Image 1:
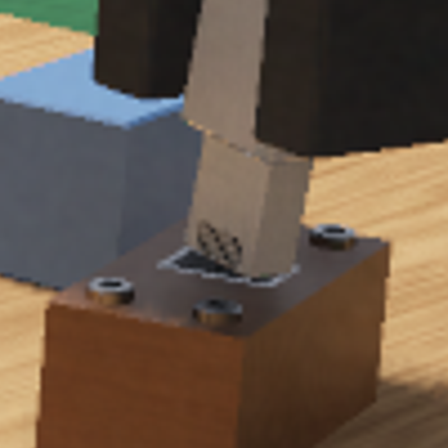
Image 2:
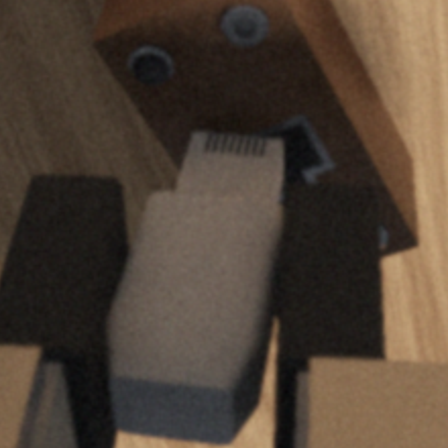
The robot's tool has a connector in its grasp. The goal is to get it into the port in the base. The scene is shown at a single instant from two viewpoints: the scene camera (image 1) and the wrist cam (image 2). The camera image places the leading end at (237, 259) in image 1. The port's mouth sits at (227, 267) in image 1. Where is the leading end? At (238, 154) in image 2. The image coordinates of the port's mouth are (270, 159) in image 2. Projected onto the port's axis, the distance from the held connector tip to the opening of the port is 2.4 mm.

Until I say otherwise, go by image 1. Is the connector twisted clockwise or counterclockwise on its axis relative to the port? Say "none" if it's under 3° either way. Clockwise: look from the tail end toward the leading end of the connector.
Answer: clockwise
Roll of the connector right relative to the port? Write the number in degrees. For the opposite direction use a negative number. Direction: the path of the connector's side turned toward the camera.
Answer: -28
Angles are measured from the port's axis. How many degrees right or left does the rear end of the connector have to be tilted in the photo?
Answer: 5° left.
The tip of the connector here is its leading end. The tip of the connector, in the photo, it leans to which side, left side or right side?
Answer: left
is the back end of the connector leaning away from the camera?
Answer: no
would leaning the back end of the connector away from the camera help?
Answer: yes
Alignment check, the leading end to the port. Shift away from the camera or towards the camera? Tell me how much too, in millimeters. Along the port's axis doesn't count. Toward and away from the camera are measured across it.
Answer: away, 4.5 mm
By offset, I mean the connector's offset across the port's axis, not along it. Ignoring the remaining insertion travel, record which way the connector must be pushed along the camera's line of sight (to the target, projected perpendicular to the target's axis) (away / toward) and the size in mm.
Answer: Away, 4.5 mm
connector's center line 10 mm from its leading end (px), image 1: (253, 179)
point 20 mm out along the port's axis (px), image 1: (243, 102)
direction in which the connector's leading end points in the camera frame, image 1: [-0.11, 0.91, 0.40]
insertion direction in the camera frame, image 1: [-0.02, 0.94, 0.35]
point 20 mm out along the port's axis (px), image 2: (262, 260)
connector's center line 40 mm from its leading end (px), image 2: (176, 394)
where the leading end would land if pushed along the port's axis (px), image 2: (240, 144)
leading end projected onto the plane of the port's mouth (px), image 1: (235, 279)
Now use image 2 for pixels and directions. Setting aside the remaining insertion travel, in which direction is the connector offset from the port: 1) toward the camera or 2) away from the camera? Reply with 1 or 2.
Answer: 1
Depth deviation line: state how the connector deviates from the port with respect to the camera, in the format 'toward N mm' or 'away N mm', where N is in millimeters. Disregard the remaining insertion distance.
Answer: toward 2.0 mm
